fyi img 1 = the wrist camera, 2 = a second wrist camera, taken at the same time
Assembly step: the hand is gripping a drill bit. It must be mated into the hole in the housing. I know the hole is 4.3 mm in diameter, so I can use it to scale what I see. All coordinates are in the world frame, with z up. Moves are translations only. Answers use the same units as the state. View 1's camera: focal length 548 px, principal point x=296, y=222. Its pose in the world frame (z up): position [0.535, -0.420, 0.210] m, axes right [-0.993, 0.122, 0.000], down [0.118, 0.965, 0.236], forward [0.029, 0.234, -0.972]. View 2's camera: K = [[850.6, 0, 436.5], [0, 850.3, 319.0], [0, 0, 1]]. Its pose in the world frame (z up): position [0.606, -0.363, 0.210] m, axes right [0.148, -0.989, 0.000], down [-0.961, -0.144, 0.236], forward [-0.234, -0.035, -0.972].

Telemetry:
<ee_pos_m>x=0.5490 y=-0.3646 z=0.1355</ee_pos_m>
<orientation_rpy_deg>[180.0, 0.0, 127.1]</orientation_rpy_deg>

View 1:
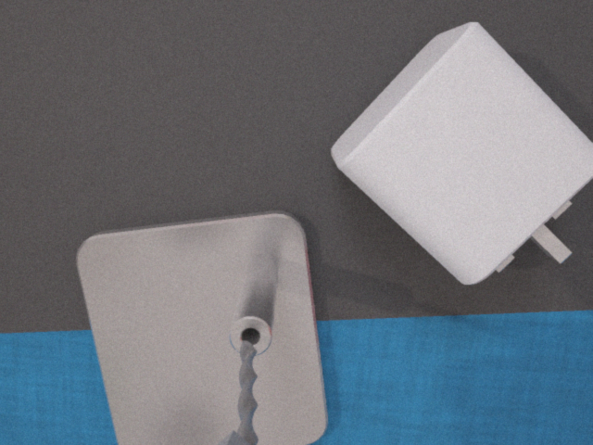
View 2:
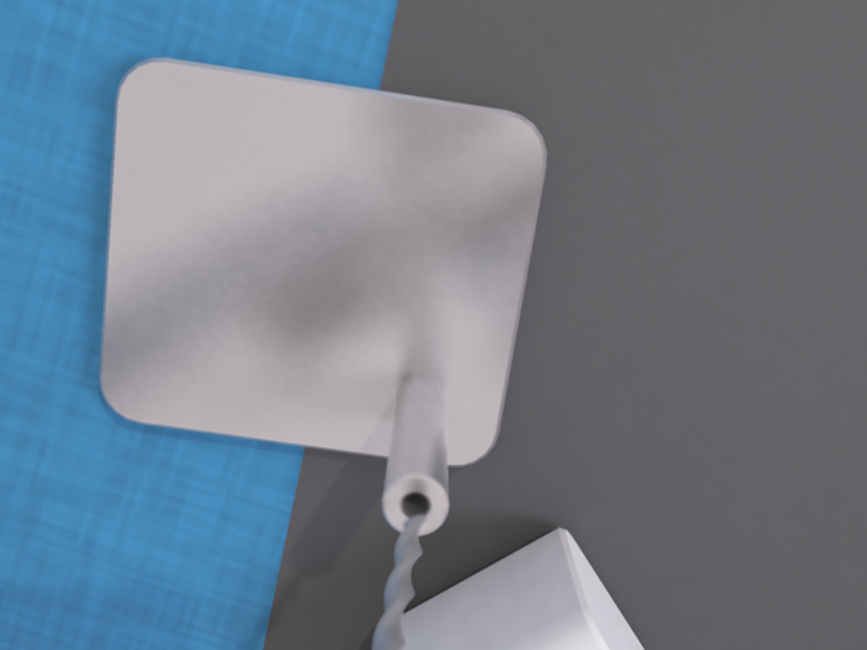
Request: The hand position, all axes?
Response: x=0.5490 y=-0.3646 z=0.1355

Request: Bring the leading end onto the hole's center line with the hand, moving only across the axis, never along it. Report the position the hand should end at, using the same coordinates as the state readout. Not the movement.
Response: x=0.5490 y=-0.3645 z=0.1355
